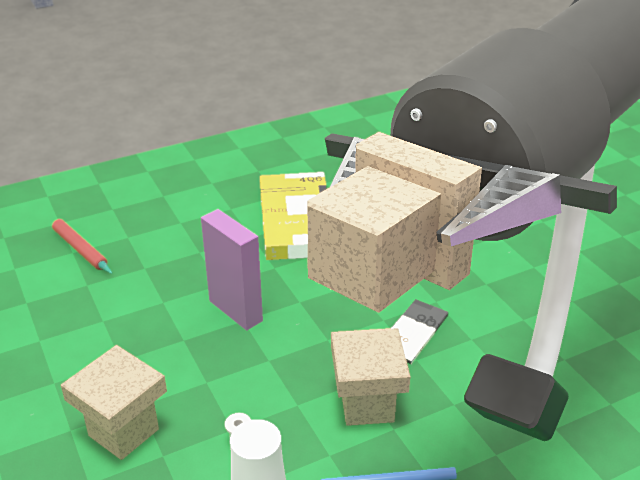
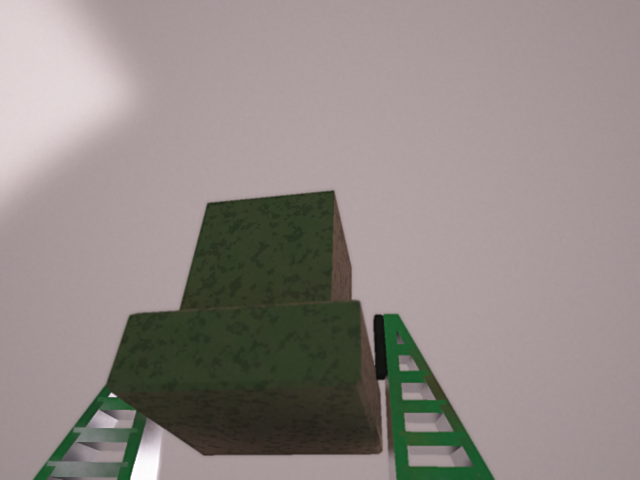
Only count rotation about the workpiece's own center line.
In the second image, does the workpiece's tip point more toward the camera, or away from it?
away
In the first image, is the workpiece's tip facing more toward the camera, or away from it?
toward
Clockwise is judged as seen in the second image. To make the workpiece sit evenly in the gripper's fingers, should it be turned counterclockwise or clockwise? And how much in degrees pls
9° clockwise
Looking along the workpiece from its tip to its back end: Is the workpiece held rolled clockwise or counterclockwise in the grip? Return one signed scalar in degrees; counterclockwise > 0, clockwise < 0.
-9
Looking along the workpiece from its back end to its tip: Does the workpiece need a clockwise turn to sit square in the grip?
yes
